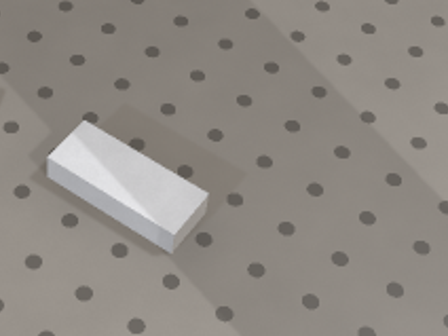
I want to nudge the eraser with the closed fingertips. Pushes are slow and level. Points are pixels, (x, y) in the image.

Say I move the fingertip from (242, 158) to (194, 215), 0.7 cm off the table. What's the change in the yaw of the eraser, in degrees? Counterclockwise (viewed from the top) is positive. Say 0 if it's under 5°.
-23
